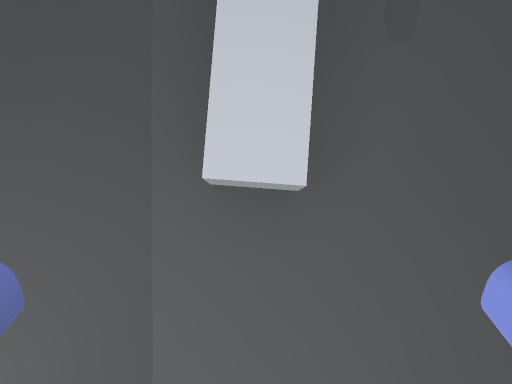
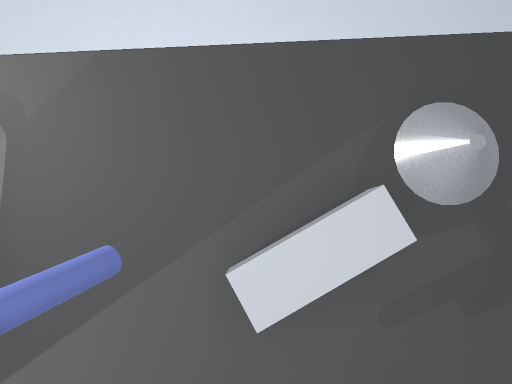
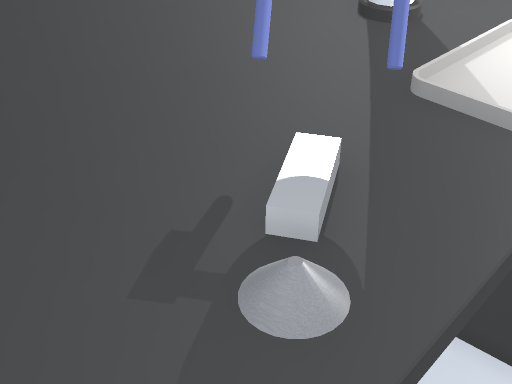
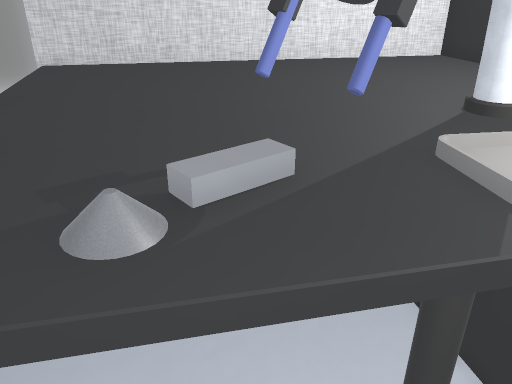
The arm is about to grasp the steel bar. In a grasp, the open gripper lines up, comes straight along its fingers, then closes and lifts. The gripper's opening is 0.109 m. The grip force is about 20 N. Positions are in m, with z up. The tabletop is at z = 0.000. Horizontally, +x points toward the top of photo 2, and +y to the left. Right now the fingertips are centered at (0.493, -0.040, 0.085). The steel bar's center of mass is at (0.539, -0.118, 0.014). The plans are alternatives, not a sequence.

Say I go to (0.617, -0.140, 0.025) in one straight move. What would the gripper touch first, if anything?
The steel bar

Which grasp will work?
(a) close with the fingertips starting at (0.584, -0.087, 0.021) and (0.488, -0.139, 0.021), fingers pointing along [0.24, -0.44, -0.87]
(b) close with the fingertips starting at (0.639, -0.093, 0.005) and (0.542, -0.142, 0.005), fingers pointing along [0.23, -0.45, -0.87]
(a)

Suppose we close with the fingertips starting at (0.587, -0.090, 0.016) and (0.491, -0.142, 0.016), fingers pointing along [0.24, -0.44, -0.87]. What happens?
It's held firmly, and lifts cleanly.

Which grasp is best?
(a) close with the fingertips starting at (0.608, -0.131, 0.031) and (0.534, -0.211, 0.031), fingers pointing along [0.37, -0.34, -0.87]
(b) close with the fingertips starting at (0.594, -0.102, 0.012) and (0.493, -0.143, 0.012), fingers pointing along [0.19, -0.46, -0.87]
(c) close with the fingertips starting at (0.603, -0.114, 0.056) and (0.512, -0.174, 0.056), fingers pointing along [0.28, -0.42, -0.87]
(b)

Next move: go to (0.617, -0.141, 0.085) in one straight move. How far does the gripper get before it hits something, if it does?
All the way

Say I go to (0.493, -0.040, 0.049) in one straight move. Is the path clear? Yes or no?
Yes
